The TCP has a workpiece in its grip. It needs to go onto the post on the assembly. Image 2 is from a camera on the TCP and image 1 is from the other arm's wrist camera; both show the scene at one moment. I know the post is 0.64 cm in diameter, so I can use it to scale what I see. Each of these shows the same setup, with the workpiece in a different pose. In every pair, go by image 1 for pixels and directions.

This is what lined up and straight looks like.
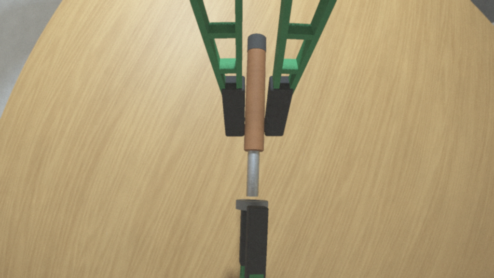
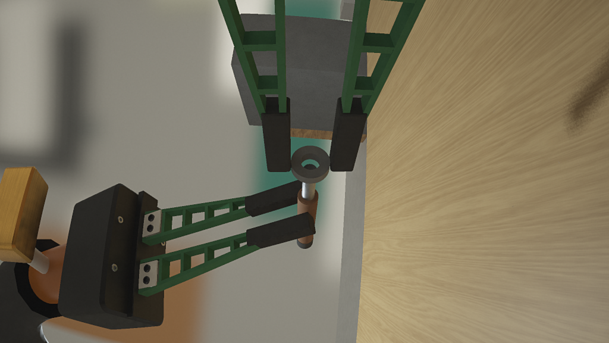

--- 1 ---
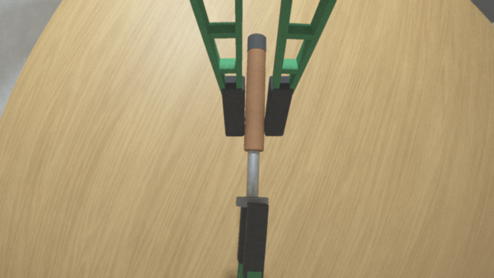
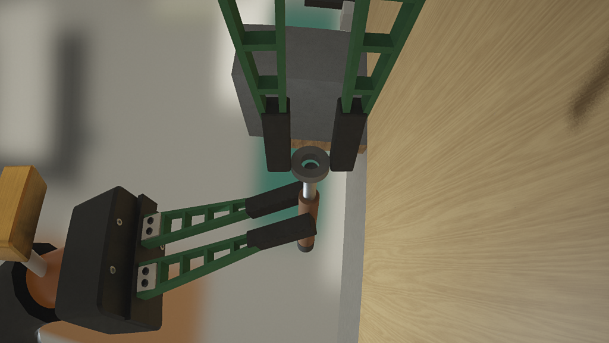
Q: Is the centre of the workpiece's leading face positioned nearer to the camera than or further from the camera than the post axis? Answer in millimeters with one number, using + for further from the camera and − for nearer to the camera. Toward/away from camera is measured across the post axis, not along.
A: -0.5
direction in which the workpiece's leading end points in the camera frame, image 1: [0.03, -0.99, 0.15]

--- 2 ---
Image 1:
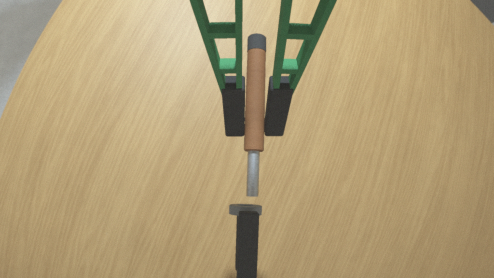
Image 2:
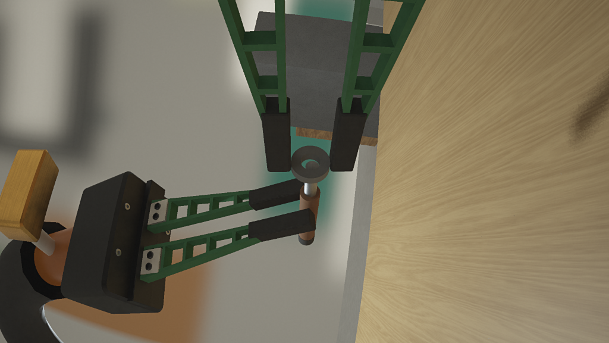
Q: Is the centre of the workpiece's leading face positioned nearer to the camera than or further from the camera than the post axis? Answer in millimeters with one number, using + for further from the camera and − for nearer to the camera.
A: -1.5
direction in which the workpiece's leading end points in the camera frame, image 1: [0.04, -0.99, 0.14]
